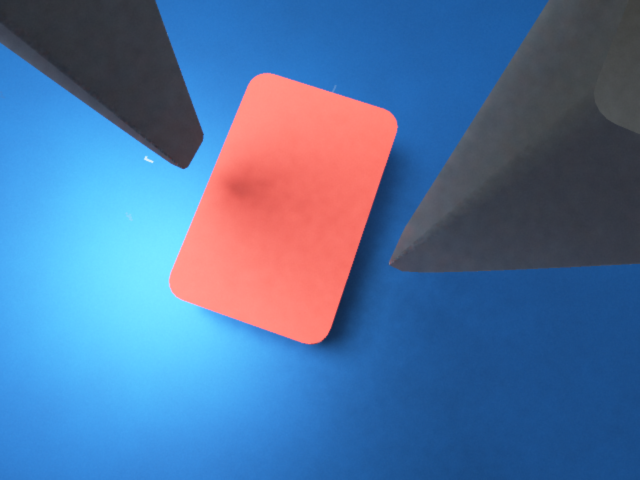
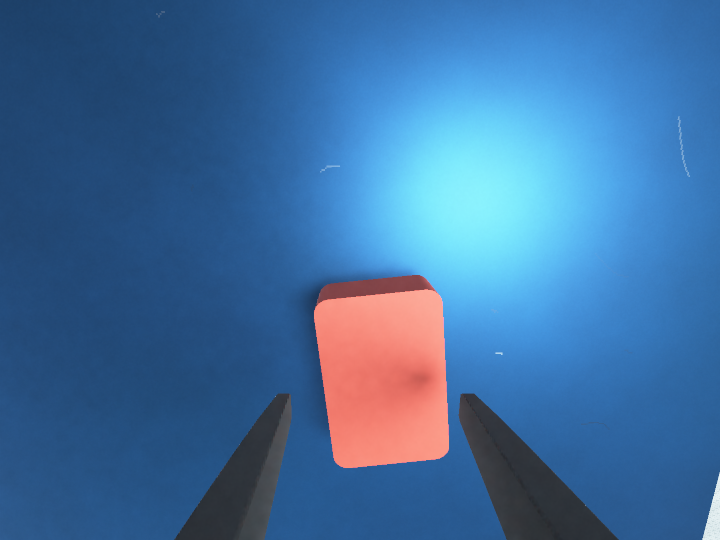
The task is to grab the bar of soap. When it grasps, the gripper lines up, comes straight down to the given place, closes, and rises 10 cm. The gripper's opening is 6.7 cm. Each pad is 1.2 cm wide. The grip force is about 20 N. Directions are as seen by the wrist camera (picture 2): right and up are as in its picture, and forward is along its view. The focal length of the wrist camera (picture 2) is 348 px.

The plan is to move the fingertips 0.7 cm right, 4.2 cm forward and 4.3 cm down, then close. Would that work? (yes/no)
no

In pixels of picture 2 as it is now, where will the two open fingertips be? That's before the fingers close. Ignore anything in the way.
[321, 457] and [450, 456]
